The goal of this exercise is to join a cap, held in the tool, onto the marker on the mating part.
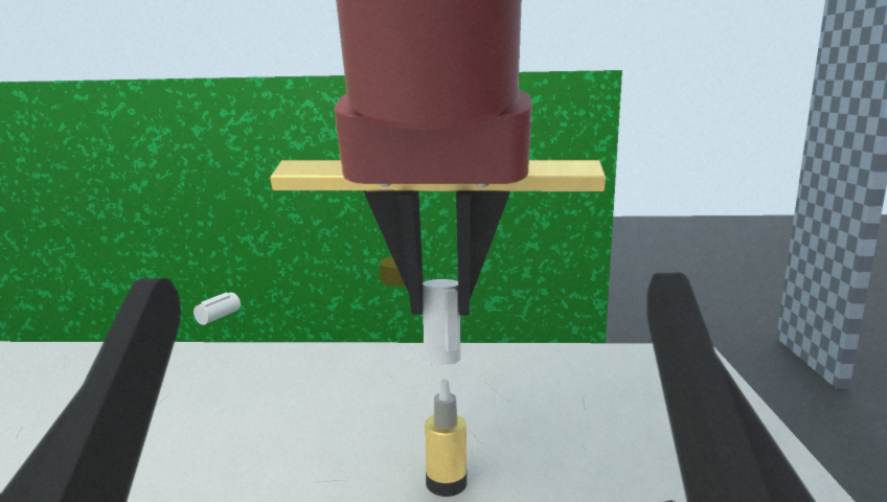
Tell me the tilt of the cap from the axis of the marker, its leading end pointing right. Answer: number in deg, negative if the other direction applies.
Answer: 0

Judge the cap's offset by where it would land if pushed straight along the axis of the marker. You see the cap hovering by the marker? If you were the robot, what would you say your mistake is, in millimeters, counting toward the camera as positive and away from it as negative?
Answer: +3.5 mm

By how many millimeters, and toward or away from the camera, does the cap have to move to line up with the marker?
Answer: 3.5 mm away from the camera.

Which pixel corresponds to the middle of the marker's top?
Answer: [444, 381]

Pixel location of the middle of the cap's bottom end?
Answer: [442, 359]

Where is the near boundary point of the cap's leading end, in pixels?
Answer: [442, 365]

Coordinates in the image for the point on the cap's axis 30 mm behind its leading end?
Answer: [441, 290]

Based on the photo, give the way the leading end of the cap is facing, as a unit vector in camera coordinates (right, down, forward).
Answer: [0.02, 0.98, 0.18]

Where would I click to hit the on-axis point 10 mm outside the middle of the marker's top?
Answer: [444, 360]

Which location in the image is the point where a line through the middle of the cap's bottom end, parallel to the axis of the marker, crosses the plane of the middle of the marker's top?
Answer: [442, 384]

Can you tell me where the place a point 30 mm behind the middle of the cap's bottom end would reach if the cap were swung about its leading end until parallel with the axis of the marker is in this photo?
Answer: [441, 292]
